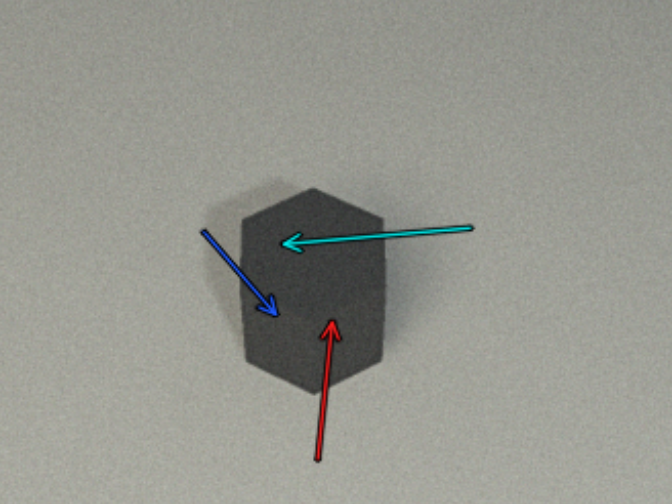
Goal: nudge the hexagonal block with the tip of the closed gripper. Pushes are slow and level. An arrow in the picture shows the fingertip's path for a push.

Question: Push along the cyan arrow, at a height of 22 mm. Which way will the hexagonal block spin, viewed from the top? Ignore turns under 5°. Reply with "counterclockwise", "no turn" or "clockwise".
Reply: counterclockwise
